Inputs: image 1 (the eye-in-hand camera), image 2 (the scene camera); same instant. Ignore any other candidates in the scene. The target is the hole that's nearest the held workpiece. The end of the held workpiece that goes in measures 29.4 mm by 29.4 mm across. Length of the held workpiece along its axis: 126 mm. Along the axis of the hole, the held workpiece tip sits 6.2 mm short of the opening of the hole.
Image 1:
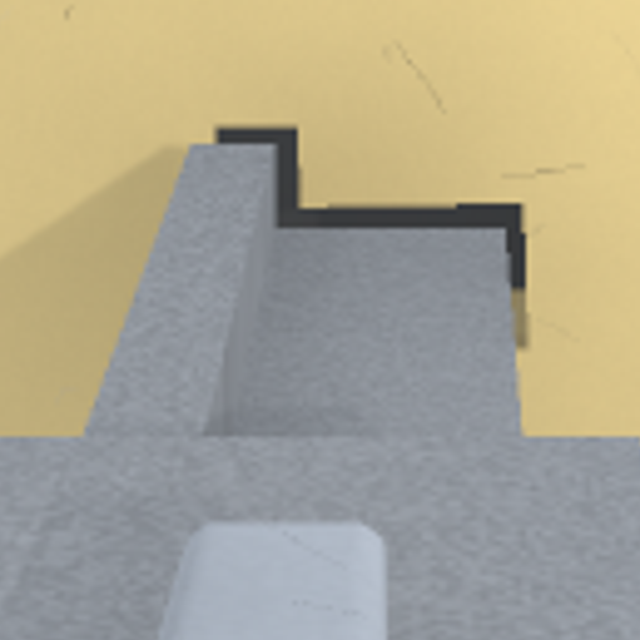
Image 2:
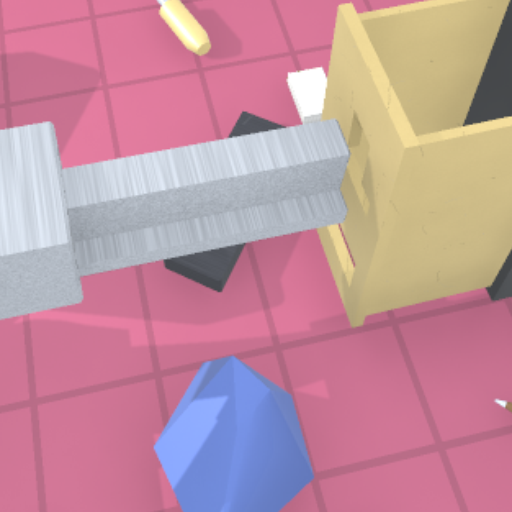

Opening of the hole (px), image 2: (356, 154)
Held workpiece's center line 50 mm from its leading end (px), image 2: (187, 189)
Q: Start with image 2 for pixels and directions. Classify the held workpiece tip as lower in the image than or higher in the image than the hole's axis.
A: Lower
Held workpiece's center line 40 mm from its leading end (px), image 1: (329, 464)
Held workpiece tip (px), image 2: (337, 160)
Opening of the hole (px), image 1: (371, 279)
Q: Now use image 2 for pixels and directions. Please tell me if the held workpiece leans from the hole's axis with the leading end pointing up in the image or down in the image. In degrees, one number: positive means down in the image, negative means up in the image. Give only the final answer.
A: 1
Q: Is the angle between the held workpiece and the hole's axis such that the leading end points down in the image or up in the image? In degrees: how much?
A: Down, 1°
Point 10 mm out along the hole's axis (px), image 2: (327, 160)
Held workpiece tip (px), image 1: (348, 298)
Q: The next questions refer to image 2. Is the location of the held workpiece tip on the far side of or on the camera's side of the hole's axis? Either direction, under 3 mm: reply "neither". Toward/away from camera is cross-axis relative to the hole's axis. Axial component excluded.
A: neither
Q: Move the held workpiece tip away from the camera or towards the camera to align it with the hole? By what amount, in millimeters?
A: Towards, 1.6 mm
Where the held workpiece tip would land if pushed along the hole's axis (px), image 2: (355, 156)
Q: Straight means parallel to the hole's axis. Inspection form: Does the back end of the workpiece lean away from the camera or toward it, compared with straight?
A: The back end leans 2° toward the camera.
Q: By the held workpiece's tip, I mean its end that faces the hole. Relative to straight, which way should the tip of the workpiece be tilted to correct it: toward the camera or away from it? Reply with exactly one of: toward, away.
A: toward
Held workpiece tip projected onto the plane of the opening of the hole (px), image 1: (353, 277)
